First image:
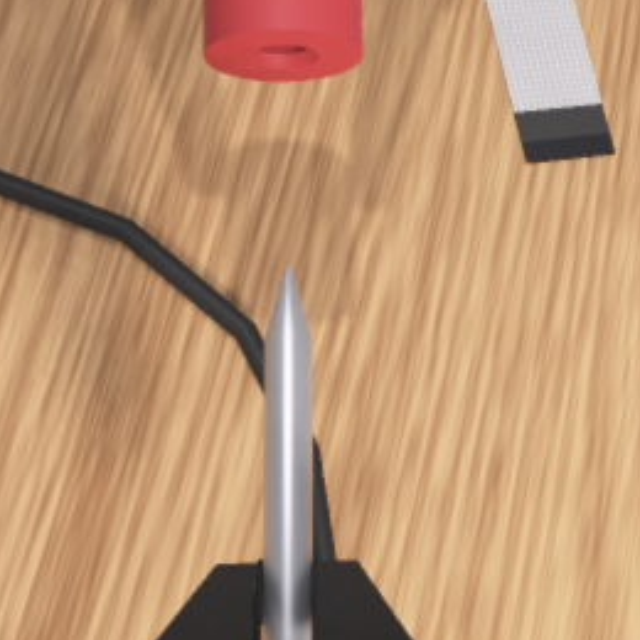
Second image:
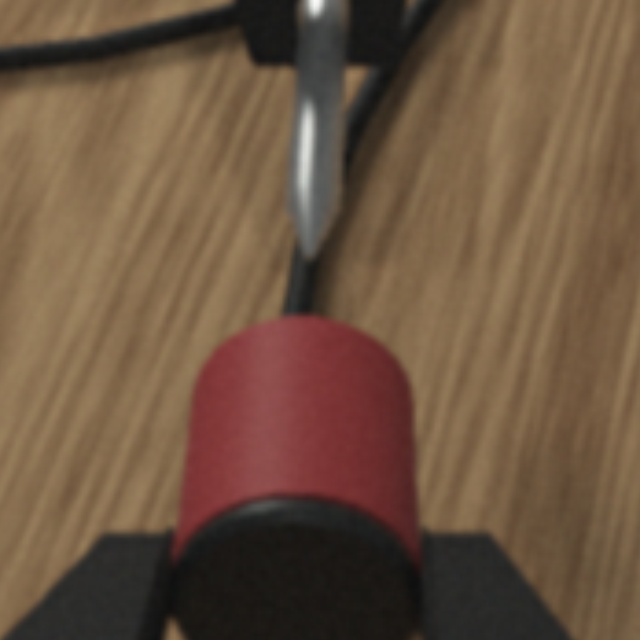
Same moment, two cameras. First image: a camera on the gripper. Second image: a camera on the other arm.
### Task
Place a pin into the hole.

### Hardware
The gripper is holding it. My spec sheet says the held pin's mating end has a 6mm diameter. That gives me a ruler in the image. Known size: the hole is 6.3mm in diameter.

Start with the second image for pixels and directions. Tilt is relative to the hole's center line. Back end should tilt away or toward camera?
away
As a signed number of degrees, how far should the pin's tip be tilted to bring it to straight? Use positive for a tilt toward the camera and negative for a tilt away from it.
+5°
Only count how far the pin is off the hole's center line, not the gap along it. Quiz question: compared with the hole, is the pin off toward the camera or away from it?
Away from it
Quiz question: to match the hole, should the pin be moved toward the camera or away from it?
Toward it
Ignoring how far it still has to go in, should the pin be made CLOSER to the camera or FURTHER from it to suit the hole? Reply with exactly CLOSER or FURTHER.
CLOSER
